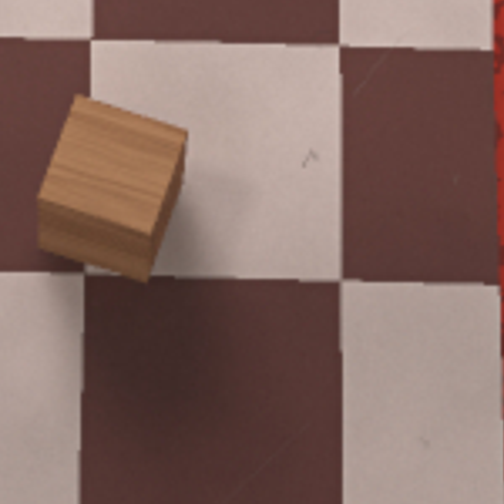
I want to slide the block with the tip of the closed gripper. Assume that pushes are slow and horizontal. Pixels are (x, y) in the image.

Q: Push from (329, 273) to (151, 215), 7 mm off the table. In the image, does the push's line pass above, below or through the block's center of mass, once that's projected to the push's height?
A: Through it

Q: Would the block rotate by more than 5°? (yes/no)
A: no
